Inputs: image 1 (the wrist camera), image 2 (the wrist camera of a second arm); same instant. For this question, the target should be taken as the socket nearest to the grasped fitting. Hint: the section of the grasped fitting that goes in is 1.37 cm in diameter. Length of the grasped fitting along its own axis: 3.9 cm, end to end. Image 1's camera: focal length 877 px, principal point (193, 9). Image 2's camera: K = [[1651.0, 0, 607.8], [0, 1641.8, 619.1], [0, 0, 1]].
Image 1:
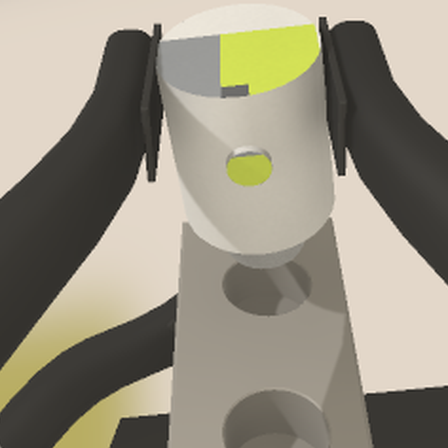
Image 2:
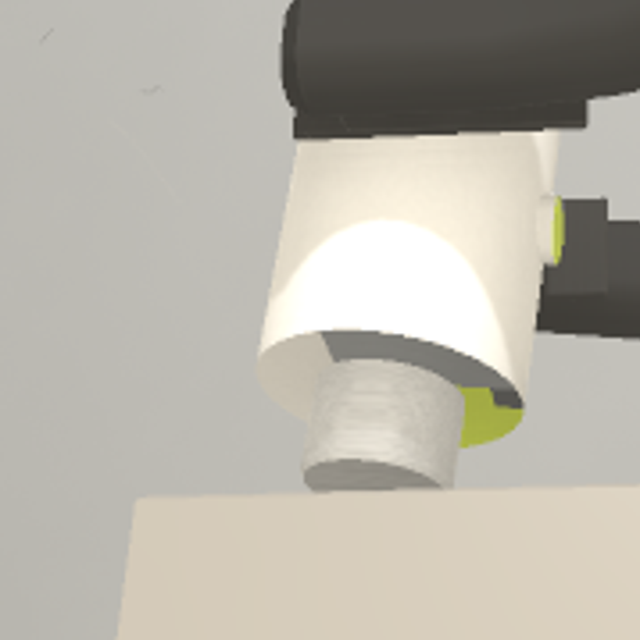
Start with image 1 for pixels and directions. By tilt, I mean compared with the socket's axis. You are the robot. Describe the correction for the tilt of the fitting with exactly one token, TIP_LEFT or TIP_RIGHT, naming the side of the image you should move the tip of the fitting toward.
TIP_LEFT
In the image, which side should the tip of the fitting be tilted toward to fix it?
Left
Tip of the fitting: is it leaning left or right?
Right.
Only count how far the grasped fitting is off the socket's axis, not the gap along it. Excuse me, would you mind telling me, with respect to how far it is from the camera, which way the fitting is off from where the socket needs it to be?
Too far from the camera
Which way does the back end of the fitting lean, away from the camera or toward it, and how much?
Toward the camera, 6 degrees.
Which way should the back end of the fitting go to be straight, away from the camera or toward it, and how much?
Away from the camera, 6 degrees.
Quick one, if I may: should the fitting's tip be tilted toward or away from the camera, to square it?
Toward
